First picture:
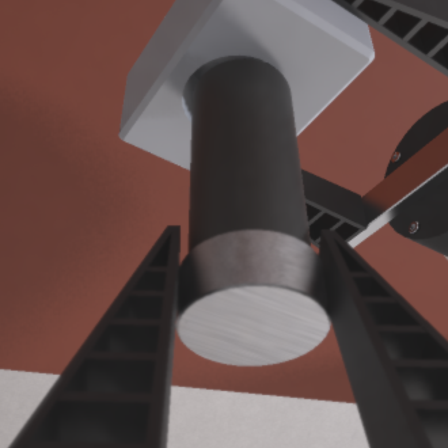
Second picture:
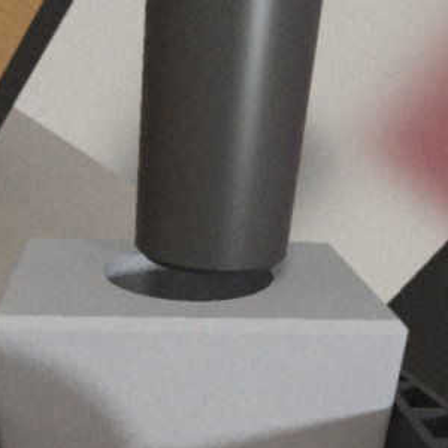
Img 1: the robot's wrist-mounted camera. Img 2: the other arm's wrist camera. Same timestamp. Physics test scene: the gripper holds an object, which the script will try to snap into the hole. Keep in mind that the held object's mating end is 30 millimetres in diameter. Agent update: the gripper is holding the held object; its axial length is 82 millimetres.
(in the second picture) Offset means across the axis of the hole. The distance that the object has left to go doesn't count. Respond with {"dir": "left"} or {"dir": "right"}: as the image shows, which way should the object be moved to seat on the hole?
{"dir": "left"}

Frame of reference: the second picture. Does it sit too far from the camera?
Yes.
